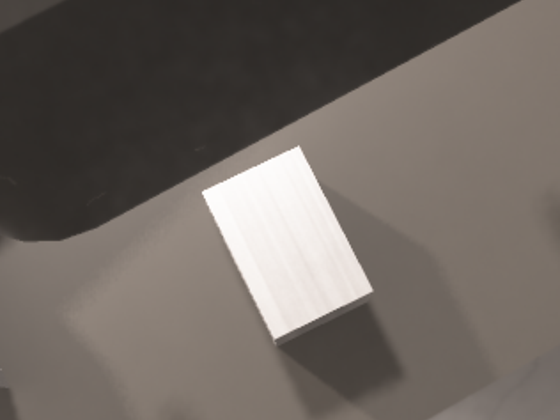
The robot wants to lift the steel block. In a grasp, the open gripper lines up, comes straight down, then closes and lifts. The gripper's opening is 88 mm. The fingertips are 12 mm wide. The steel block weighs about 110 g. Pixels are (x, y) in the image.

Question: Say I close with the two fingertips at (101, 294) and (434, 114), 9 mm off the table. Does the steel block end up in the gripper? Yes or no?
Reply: Yes
